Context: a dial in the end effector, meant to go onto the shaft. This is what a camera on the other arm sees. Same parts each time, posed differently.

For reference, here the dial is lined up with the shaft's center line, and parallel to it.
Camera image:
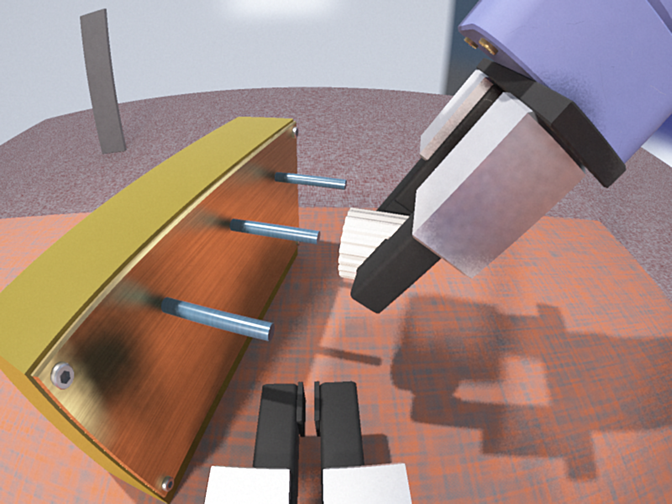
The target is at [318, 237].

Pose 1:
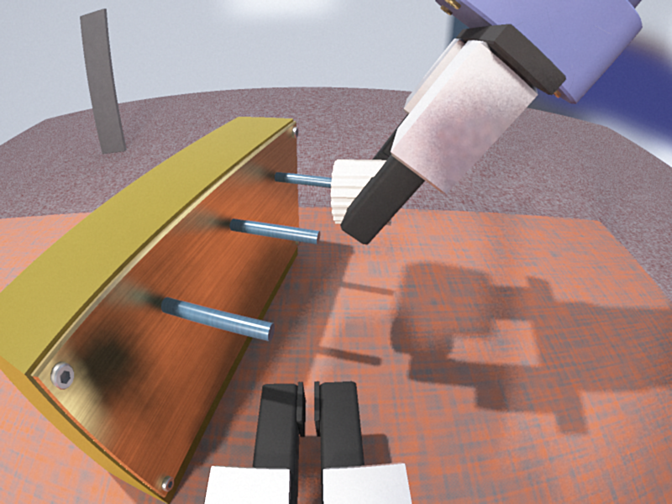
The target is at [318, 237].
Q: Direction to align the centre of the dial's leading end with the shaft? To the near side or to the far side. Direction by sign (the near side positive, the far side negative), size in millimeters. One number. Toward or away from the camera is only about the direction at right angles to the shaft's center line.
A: 11
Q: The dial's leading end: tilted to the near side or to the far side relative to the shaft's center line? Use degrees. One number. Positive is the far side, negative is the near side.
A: -1
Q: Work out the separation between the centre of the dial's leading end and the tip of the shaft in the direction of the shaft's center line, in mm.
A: 2

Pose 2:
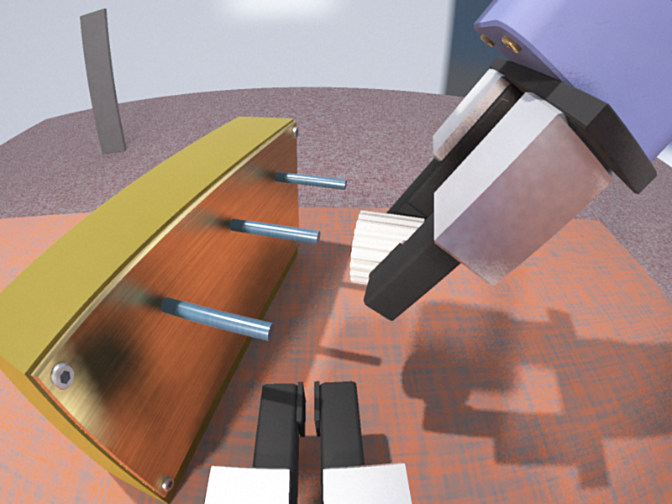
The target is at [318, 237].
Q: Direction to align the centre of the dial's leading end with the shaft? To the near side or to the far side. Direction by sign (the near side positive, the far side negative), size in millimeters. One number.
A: -4
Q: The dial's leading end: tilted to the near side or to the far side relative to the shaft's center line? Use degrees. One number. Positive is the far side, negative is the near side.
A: 0
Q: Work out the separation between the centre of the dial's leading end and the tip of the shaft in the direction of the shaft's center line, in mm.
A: 15

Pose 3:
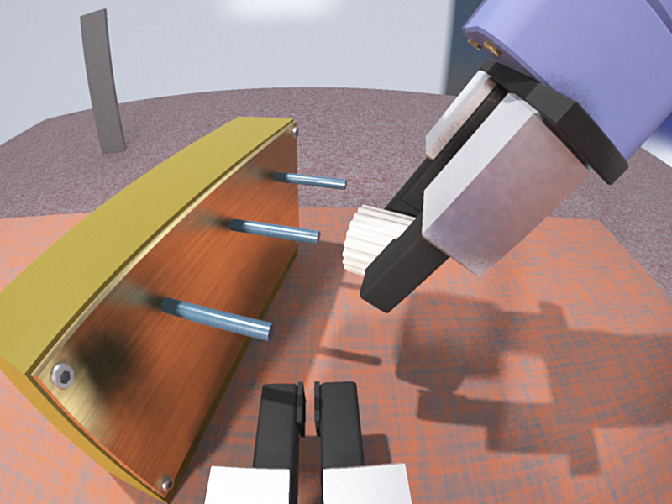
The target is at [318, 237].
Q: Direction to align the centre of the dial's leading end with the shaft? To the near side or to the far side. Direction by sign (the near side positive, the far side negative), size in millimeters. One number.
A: 4
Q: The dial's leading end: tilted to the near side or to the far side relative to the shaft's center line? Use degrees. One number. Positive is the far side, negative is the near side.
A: 10
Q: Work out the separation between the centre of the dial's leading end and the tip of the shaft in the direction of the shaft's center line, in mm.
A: 14

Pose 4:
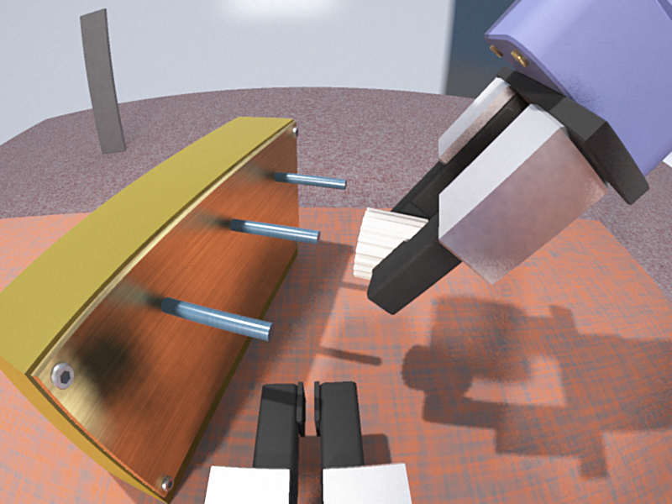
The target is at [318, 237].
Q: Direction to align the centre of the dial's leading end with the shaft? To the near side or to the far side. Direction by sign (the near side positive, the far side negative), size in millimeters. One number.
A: 1
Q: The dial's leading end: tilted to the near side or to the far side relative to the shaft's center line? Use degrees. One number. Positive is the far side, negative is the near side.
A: -1
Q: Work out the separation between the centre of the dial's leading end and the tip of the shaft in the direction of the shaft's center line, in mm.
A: 16

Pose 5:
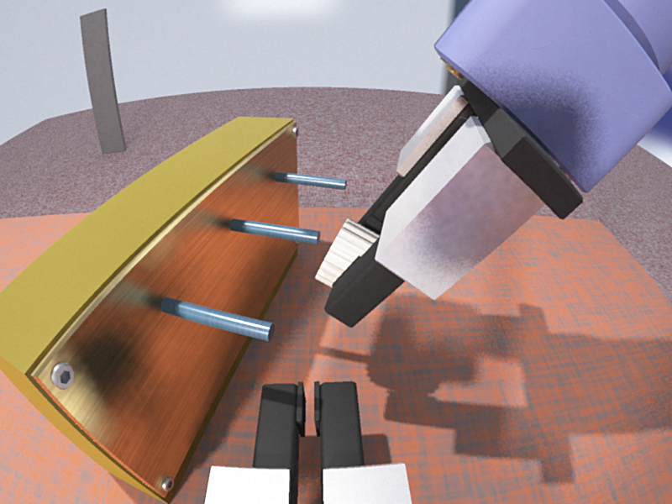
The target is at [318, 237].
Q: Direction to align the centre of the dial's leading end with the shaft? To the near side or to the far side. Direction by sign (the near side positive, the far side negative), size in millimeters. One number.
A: 2
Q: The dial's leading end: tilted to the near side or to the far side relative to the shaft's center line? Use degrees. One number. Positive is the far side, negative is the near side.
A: -9
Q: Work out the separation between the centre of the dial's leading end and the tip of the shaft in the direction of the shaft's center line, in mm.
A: 5
